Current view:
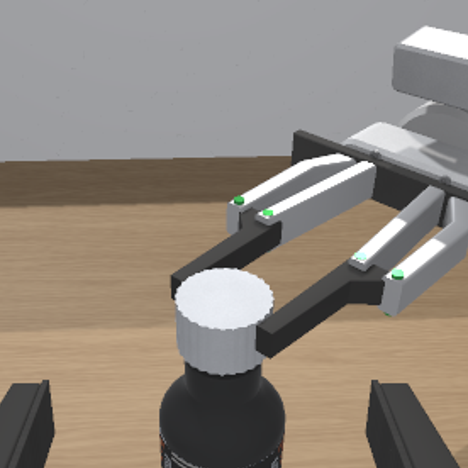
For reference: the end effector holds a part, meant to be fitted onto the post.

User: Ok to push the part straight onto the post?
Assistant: Yes. It's lined up and straight, so push it straight on.
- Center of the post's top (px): (223, 352)
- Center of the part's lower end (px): (223, 341)
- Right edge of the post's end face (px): (261, 353)
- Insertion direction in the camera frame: [0.00, 0.80, 0.60]
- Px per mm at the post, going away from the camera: 1.9
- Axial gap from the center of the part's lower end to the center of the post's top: 5.4 mm
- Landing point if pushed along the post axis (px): (223, 353)
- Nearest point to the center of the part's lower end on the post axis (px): (223, 341)
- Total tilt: 0 degrees
